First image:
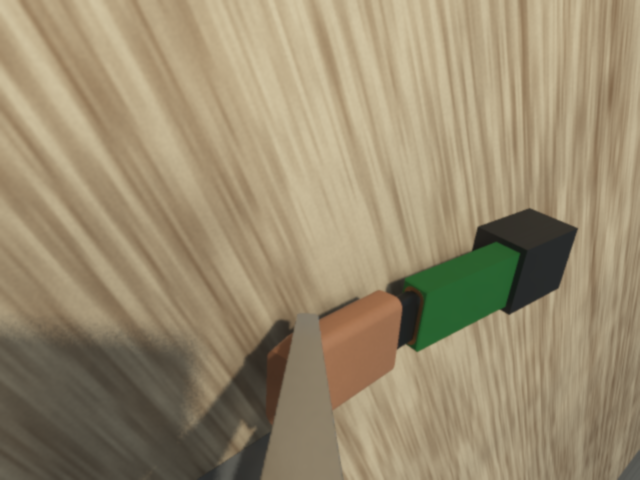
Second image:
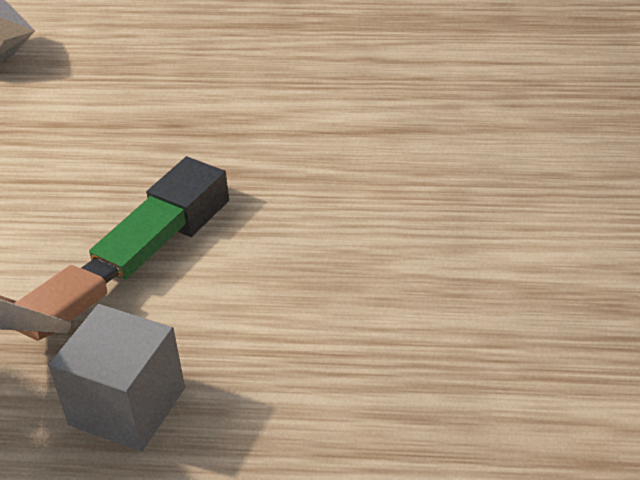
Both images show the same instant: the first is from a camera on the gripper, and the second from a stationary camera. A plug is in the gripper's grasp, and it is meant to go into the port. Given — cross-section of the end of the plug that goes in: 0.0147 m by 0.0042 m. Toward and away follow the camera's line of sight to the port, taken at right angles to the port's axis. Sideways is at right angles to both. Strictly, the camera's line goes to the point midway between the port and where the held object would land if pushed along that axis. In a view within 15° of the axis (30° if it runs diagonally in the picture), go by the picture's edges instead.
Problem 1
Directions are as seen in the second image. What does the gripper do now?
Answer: Swing the plug's tail end 6° toward the bottom of the picture and 4° away from the viewer, pivoting on its tip. Roll it 4° clockwise, as seen from its tail end. Then push it straight in.
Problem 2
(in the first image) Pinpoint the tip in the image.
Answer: (408, 316)
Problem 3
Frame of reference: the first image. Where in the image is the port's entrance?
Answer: (410, 316)
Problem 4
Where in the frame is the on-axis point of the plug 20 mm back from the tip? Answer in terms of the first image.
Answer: (361, 344)
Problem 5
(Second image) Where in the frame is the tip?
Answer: (106, 266)
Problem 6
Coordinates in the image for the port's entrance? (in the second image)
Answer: (106, 265)
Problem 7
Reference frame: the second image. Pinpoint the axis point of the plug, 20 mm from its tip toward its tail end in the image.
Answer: (72, 290)
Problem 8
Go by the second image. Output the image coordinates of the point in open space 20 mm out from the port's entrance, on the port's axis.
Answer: (74, 294)
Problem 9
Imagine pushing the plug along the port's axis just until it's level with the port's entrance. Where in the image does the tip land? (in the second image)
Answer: (106, 265)
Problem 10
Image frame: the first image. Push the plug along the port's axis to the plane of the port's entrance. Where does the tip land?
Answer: (409, 315)
